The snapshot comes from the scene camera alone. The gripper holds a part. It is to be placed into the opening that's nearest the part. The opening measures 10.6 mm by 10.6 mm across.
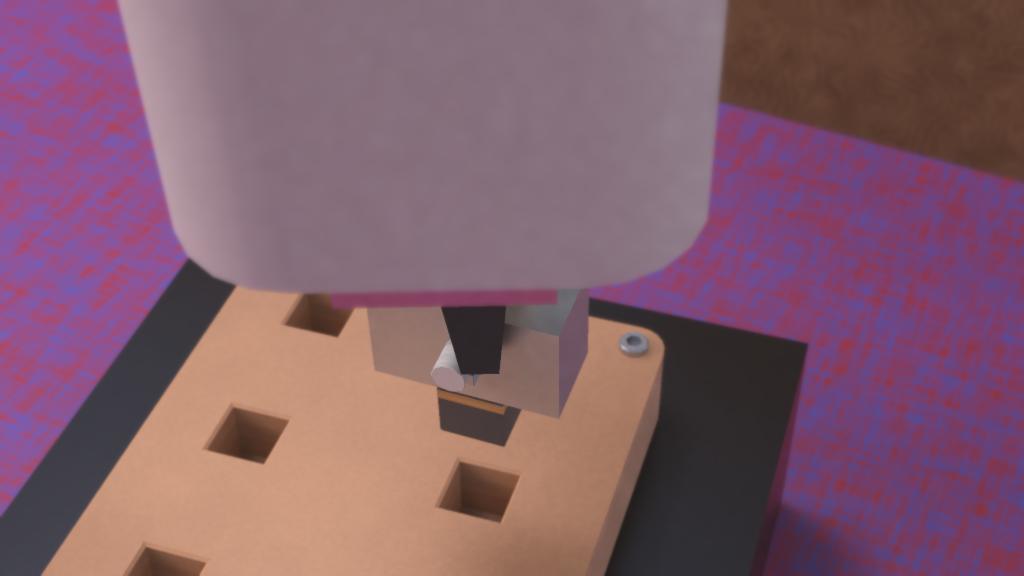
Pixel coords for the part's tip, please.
(484, 414)

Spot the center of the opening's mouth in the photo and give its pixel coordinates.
(479, 489)

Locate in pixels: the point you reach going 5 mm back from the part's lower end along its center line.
(483, 393)

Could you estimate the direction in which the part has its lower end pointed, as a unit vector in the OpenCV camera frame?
[0.02, 0.70, 0.72]

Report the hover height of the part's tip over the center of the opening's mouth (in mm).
25.7 mm

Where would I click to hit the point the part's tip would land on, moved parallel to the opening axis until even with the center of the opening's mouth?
(486, 526)

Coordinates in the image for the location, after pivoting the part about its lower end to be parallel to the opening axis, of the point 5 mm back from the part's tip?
(484, 391)

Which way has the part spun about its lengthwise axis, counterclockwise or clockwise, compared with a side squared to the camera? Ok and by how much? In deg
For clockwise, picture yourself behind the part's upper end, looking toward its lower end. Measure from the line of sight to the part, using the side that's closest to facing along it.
Clockwise, 23 deg

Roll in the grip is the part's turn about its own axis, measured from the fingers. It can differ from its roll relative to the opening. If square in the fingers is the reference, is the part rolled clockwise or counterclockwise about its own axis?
Clockwise

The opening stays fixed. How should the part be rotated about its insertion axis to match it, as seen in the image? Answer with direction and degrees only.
counterclockwise 2 degrees

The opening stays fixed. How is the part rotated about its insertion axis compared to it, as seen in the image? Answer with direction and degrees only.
clockwise 2 degrees

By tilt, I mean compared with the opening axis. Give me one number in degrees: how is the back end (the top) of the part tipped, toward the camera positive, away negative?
+4°

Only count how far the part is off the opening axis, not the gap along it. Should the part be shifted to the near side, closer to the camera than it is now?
No

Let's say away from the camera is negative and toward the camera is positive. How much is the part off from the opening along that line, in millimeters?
+7.8 mm
